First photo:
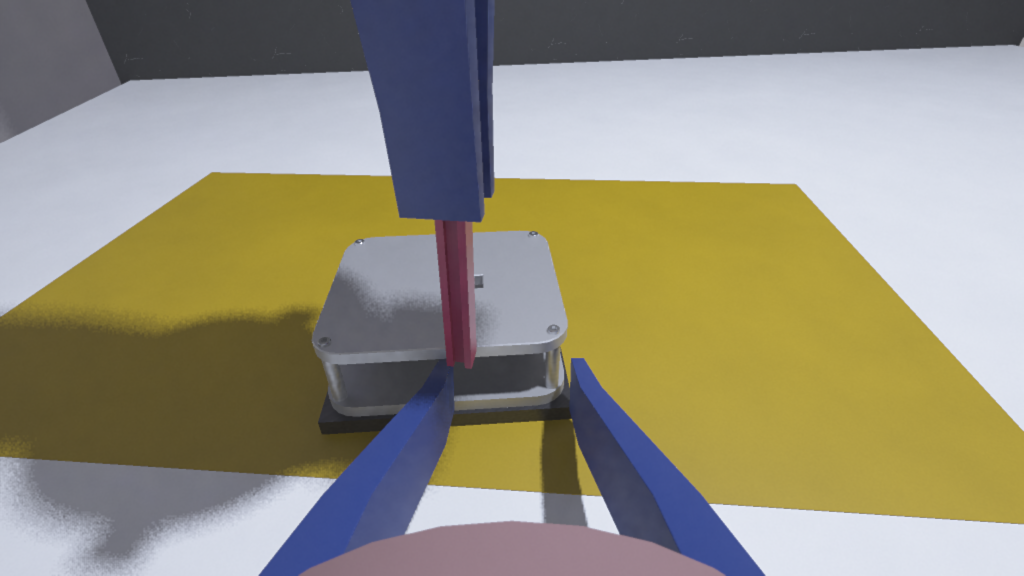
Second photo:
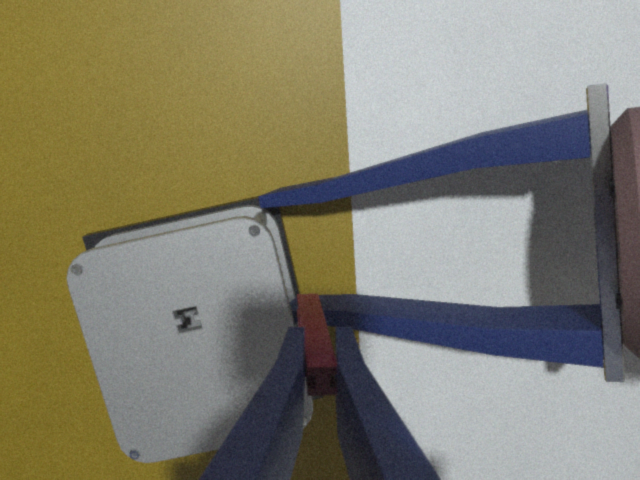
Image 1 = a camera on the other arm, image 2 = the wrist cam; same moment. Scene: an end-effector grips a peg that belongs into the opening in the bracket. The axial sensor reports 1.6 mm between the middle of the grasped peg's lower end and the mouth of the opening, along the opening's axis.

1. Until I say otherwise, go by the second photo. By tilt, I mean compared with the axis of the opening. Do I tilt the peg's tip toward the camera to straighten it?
Yes.
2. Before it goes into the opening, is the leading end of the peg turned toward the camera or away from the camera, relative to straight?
away
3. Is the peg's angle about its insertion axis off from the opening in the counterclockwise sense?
No.
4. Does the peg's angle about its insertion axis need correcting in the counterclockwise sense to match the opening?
Yes.
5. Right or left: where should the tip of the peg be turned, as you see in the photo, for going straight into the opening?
right
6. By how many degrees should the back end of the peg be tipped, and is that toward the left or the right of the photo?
3°, toward the left.
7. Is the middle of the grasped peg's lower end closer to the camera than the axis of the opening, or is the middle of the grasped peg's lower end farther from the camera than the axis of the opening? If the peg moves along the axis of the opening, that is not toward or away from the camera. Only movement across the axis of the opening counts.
Closer
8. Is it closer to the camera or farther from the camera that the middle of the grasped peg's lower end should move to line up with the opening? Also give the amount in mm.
20.9 mm farther
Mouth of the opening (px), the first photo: (471, 281)
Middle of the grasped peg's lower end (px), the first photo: (462, 358)
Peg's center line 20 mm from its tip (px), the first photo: (459, 309)
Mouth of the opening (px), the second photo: (187, 320)
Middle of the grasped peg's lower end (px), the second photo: (307, 303)
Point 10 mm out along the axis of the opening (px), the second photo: (181, 330)
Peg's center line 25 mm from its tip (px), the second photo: (311, 324)
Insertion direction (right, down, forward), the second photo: [0.00, -0.22, 0.98]
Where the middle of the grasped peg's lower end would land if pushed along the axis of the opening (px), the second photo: (307, 302)
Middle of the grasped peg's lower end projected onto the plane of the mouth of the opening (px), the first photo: (462, 361)
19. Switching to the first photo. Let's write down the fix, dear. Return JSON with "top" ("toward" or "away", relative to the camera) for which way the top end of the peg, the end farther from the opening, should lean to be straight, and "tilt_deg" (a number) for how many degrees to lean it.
{"top": "away", "tilt_deg": 5}
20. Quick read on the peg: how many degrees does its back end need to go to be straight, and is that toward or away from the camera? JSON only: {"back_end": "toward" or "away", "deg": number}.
{"back_end": "away", "deg": 5}
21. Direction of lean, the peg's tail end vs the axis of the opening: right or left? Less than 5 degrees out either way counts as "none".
none
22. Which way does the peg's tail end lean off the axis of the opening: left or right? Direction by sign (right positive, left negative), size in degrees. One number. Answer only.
+1
